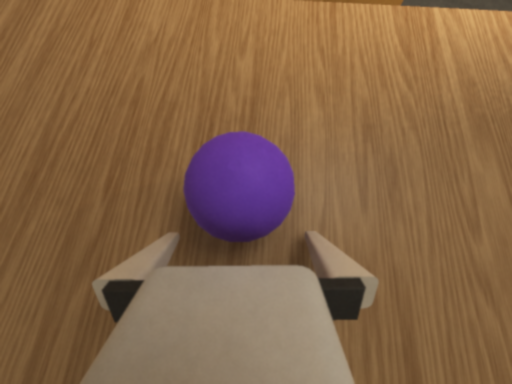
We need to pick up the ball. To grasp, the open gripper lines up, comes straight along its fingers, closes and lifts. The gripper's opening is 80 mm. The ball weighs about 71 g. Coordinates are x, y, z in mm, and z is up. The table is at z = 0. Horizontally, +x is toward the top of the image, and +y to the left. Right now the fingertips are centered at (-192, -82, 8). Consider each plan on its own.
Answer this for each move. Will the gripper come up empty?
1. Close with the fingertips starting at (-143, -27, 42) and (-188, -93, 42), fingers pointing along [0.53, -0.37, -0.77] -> Yes
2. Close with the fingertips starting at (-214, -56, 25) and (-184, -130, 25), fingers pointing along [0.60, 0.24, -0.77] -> Yes
